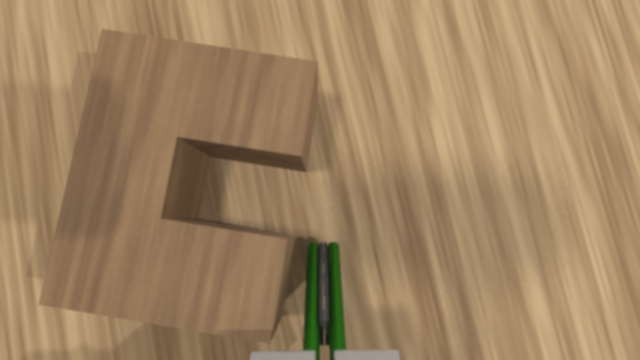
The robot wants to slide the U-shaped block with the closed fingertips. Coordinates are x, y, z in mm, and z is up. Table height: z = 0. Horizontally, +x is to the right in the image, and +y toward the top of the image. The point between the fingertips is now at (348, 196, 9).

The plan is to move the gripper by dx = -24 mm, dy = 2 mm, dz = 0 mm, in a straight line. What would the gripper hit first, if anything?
The U-shaped block

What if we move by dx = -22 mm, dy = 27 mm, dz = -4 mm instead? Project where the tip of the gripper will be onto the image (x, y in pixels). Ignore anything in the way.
(258, 172)

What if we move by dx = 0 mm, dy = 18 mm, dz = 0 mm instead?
(323, 197)

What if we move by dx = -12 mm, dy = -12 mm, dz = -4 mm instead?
(285, 291)

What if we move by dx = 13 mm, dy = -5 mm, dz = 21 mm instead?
(372, 277)
